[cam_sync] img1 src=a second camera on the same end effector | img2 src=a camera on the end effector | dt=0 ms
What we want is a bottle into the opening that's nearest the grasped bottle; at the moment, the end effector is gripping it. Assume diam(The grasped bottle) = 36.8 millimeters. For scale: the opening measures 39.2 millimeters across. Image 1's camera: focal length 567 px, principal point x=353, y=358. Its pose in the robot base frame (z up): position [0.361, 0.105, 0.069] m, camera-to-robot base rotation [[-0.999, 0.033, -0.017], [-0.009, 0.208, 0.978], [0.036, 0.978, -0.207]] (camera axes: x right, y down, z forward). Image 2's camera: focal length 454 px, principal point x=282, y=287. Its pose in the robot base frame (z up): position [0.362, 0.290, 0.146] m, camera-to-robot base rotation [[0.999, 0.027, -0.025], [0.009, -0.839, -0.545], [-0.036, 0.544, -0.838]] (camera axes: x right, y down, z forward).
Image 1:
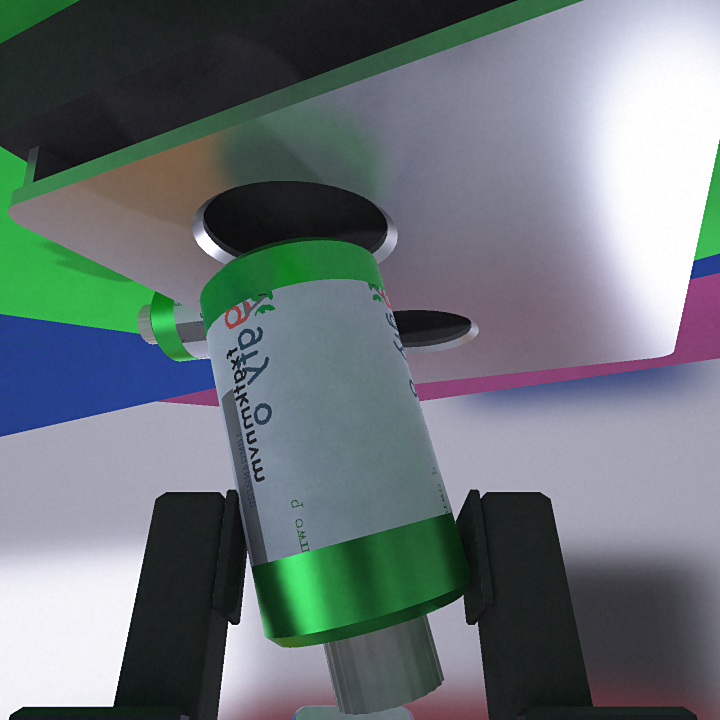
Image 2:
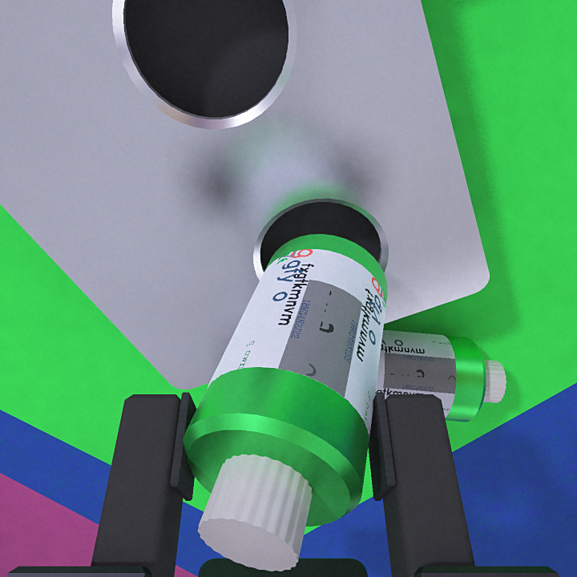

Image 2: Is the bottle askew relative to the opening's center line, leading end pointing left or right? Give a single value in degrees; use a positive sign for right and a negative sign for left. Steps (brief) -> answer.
Leading end at x=326, y=283
50 mm back along its center line: x=285, y=417
If it were straight, that would be at x=343, y=420
The difference has a component of 57.4 px left
At about 4.56 px/mm, that's 57.4 / 4.56 = 12.6 mm
Its rear end leans asin(12.6 / 50) = 15° that way, so its leading end points right
Answer: 15
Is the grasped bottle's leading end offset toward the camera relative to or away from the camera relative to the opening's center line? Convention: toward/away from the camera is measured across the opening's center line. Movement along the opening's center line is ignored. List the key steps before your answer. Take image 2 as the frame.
Image 2: leading end at x=326, y=283, opening at x=320, y=260
Image 1: leading end at x=289, y=280, opening at x=296, y=239
Let g be the gap along the axis, d the offset away from image 2's camera, and s the offset to the right in image 2
s ≈ 0.8 mm
In image 2 it looks 7.2 mm out along the axis: 0.56 g + 0.83 d = 7.2
In image 1 it looks 8.4 mm out along the axis: 0.88 g - 0.45 d + 0.12 s = 8.4
Solving: g = 10.3 mm, d = 1.7 mm
Answer: away
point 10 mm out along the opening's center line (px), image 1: x=295, y=282
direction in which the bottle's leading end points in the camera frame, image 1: [-0.25, -0.92, 0.29]
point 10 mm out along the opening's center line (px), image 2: x=322, y=278
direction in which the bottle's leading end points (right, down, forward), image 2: [0.25, -0.60, 0.76]
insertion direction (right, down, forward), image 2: [0.00, -0.61, 0.80]
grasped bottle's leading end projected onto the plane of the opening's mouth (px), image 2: x=323, y=263
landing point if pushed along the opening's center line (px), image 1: x=290, y=235
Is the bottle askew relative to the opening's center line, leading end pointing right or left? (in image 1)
left
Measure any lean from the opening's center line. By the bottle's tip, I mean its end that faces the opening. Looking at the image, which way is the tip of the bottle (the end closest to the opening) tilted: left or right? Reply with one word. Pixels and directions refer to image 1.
left
